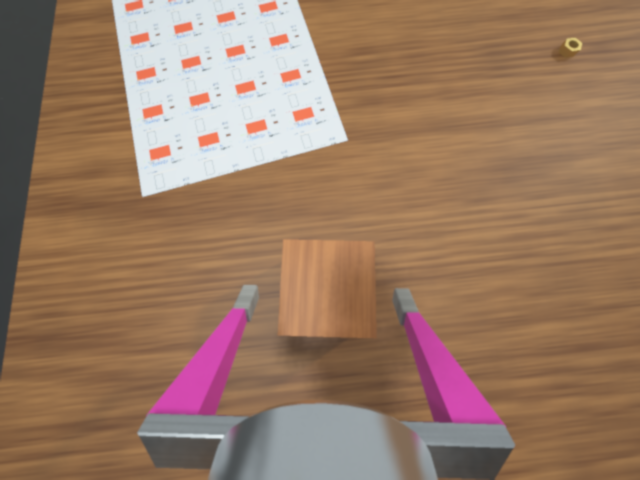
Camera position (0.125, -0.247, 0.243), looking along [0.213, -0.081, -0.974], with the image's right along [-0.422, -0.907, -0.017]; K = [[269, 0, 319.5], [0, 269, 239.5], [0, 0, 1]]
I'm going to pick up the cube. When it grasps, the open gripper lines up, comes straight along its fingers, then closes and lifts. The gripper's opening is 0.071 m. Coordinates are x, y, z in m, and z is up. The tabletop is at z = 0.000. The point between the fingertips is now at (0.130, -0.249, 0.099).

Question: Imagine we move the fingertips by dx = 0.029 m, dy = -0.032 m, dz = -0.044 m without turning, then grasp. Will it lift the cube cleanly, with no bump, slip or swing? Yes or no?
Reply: No

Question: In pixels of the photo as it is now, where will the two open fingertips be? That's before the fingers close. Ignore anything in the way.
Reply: (298, 238) and (397, 239)

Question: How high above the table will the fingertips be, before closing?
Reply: 0.055 m

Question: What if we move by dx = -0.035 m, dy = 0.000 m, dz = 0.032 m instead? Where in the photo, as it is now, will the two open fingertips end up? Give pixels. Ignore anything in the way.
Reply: (273, 372) and (458, 378)

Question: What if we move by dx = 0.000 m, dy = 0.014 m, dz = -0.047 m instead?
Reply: (255, 303) and (357, 305)

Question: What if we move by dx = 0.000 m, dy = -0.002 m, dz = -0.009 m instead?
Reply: (265, 290) and (391, 293)

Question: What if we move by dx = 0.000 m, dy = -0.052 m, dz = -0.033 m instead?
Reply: (342, 260) and (450, 262)
